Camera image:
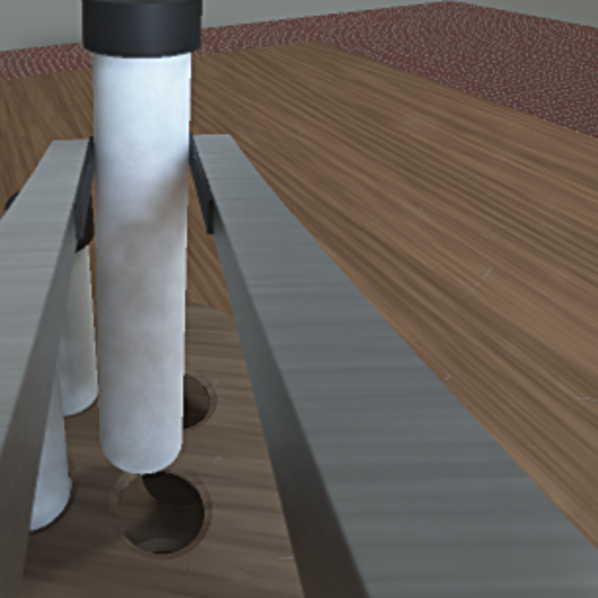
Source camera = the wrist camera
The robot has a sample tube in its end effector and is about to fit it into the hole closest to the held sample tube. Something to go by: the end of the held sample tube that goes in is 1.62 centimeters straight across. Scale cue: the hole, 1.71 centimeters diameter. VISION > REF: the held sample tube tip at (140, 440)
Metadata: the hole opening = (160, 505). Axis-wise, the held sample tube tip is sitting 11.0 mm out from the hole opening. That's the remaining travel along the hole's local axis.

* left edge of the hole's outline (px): (116, 506)
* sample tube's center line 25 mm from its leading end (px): (140, 331)
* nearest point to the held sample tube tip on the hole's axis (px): (158, 459)
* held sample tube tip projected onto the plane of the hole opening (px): (142, 484)
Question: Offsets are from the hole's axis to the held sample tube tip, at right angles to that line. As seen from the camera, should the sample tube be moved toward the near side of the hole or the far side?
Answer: near
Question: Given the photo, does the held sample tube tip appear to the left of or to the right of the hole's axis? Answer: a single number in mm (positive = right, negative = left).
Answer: -3.2
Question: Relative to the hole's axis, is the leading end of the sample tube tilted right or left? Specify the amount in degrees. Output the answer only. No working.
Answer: 2° left
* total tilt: 2°
